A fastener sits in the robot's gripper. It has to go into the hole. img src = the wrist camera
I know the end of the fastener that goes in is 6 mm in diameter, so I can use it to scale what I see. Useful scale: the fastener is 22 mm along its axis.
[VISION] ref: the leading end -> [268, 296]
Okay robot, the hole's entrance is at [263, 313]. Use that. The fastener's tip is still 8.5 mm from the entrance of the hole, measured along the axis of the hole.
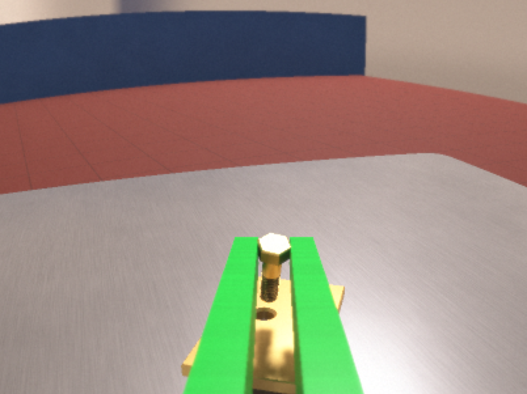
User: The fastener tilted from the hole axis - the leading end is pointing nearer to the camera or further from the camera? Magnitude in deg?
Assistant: 17° further
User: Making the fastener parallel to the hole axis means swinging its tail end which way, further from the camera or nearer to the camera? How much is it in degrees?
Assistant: 17° further
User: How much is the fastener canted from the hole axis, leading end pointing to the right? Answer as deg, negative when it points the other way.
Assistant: -5
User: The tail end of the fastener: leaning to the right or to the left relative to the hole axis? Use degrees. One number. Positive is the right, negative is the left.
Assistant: 5
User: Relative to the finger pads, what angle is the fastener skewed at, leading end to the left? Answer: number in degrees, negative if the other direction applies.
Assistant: 5
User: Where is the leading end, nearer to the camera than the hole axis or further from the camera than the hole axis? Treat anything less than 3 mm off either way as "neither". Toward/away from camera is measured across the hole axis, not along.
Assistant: Nearer
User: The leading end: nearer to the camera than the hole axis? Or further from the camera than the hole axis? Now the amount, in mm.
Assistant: 3.6 mm nearer
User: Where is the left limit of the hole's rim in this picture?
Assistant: [253, 313]
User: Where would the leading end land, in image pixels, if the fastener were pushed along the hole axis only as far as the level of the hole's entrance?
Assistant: [268, 319]
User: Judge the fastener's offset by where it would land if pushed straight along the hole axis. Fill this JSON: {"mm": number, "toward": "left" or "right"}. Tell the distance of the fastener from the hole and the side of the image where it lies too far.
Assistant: {"mm": 1.5, "toward": "right"}
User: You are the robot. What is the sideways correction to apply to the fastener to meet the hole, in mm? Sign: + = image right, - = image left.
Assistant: -1.5 mm
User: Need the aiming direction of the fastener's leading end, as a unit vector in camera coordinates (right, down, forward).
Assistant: [-0.09, 0.77, 0.63]
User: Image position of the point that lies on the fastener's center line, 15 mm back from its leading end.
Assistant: [272, 261]
